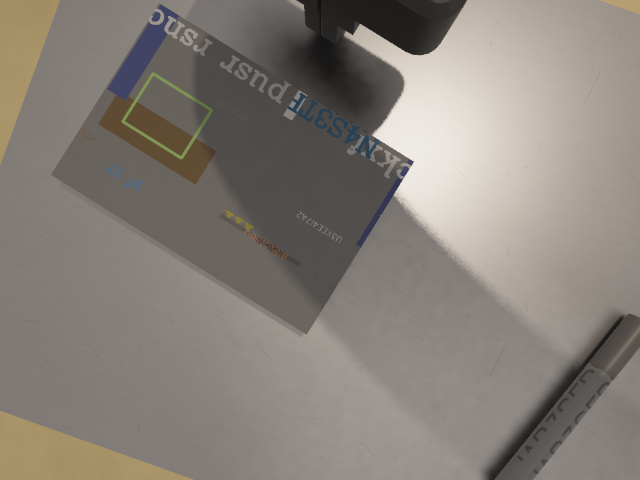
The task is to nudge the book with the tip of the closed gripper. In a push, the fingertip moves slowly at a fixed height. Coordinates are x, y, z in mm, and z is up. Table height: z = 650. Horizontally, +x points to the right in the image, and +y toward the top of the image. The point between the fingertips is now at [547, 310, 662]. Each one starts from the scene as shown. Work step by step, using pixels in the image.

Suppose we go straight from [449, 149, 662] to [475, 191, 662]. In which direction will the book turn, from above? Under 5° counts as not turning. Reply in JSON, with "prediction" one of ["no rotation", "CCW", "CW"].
Center of mass: [235, 170]
Path: [169, 280] to [212, 211]
Looking along the push, its line passes 2 mm right of the center of mass.
That leaves almost no lever to turn it.
Answer: {"prediction": "no rotation"}

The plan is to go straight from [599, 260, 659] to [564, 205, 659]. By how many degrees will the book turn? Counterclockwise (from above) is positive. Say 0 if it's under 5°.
Center of mass: [235, 170]
Path: [410, 102] to [355, 190]
Looking along the push, its line passes 70 mm left of the center of mass.
Pushing on the left turns it clockwise.
Answer: -17

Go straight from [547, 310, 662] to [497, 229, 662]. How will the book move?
Center of mass: [235, 170]
Path: [328, 21] to [246, 151]
The line of the push goes through the center of mass.
That leaves almost no lever to turn it.
Answer: It slides along with almost no turn.

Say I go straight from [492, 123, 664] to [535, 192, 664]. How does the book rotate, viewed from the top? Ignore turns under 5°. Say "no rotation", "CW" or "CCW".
Center of mass: [235, 170]
Path: [238, 321] to [308, 209]
Looking along the push, its line passes 52 mm right of the center of mass.
Pushing on the right turns it counterclockwise.
Answer: CCW

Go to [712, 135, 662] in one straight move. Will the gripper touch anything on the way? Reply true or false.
Path of the gripper's tip: [328, 21] to [594, 301]
Height above the table: 12 mm to 12 mm
Nothing is in the way.
Answer: false

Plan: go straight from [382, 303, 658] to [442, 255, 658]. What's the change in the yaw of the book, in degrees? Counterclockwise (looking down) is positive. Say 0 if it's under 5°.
Center of mass: [235, 170]
Path: [66, 35] to [160, 110]
The line of the push goes through the center of mass.
That leaves almost no lever to turn it.
Answer: 0
